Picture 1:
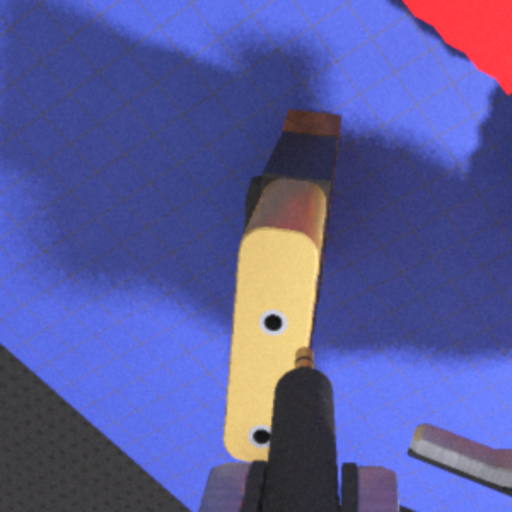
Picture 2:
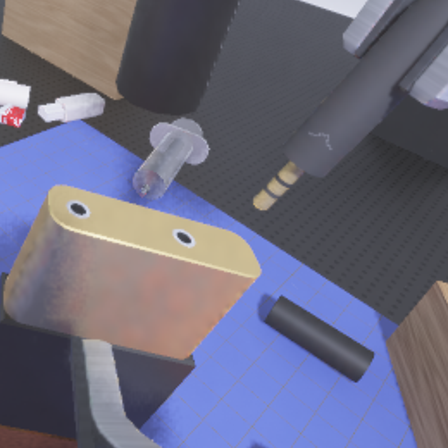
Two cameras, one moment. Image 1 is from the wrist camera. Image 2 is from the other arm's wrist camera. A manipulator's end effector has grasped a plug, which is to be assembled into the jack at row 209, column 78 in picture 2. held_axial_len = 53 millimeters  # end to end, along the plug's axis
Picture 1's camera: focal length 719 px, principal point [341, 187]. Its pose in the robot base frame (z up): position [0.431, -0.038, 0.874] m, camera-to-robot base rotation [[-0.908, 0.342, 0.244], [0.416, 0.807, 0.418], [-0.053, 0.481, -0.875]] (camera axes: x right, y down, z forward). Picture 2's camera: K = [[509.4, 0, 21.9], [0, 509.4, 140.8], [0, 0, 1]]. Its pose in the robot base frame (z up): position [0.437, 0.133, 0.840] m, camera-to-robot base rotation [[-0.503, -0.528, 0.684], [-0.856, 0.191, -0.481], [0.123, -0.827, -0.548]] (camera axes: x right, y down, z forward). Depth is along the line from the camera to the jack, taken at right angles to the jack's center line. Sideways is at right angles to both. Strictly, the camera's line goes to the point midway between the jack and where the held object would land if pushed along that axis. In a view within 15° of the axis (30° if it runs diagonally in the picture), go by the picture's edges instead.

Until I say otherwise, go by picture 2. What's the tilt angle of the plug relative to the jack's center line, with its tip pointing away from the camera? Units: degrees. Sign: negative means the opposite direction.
1.1

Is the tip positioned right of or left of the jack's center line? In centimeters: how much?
3.25 cm right

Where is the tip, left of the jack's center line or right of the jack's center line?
right
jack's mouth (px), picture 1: [261, 436]
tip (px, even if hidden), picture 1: [304, 354]
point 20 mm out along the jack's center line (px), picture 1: [247, 500]
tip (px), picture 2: [258, 205]
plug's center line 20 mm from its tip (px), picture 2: [324, 138]
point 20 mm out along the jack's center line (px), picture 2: [113, 143]
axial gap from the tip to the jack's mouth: 1.98 cm
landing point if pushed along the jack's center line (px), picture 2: [211, 266]
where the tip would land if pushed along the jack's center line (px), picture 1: [312, 305]

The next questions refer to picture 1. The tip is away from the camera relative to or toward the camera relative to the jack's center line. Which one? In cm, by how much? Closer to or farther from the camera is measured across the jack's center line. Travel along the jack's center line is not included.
3.39 cm toward
